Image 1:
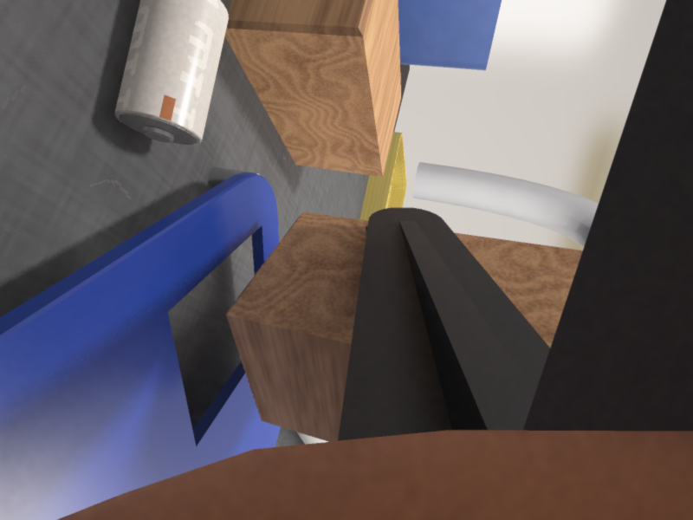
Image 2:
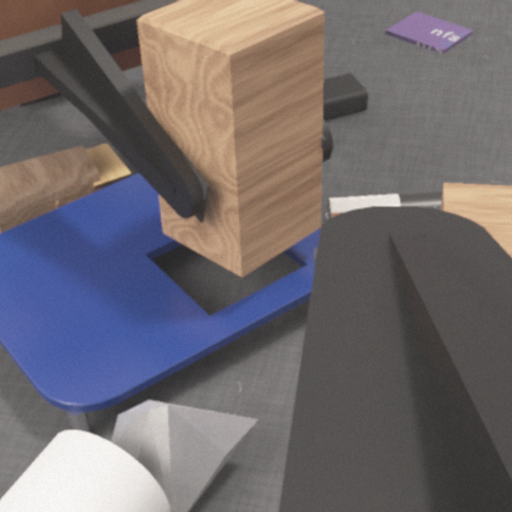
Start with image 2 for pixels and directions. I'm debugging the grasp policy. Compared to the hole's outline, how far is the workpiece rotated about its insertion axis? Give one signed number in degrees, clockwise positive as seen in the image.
-10°
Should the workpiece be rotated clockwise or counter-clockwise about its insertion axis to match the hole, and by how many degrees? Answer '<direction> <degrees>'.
clockwise 10
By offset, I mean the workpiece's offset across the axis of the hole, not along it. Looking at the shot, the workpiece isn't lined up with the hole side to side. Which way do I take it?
Left
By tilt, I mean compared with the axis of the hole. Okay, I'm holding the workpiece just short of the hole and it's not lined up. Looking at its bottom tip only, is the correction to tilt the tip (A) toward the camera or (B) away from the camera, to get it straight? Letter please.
B
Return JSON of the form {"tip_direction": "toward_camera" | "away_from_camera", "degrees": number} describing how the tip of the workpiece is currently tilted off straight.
{"tip_direction": "toward_camera", "degrees": 4}
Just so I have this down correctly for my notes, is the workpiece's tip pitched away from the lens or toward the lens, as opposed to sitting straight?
Toward
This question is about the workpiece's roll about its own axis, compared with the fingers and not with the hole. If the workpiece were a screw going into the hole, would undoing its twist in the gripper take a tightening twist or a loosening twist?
It would take a tightening twist of 10 degrees.
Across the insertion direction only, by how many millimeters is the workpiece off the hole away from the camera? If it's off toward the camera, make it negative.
-1 mm
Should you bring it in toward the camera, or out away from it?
Out away from it
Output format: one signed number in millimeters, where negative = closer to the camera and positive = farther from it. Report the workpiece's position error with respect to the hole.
-1
